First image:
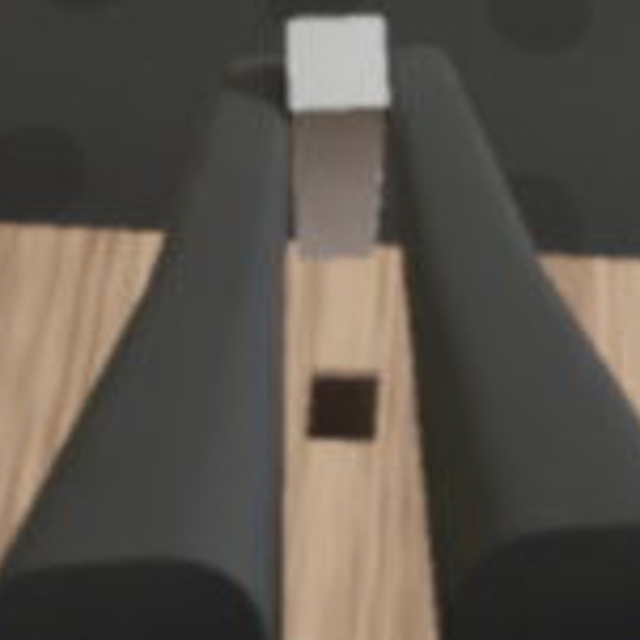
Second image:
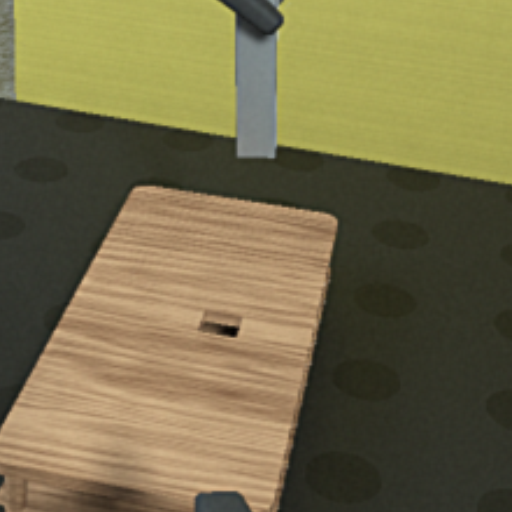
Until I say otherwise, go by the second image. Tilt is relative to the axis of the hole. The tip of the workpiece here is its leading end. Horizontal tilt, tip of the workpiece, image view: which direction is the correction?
Left
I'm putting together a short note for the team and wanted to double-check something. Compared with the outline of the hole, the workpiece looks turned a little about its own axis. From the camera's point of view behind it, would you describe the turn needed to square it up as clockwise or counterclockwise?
Clockwise
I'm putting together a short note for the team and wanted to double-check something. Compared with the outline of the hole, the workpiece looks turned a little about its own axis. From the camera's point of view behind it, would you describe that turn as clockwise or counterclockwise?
Counterclockwise
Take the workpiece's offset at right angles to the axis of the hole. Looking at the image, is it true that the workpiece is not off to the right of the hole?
No
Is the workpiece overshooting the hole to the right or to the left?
right
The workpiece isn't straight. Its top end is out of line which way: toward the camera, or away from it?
toward
